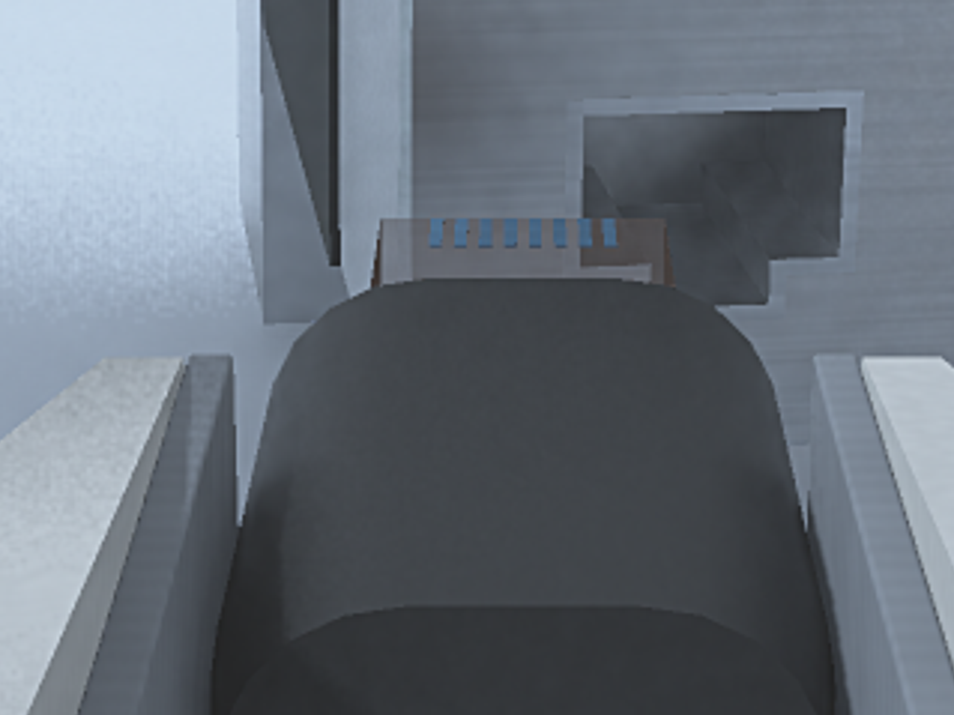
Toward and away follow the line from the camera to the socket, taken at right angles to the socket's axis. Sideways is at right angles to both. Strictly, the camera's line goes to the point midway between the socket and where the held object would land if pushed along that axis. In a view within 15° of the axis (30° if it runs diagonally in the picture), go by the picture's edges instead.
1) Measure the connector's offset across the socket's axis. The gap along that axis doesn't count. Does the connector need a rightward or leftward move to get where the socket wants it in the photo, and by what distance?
Rightward, 9.5 mm
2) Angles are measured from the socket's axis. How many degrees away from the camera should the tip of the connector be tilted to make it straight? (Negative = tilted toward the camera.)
-5.1°
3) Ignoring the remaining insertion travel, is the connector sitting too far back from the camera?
No.
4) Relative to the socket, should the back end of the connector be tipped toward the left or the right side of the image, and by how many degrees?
Toward the right side, 7.4 degrees
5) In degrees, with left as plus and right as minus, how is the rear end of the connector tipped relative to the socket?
+7.4°
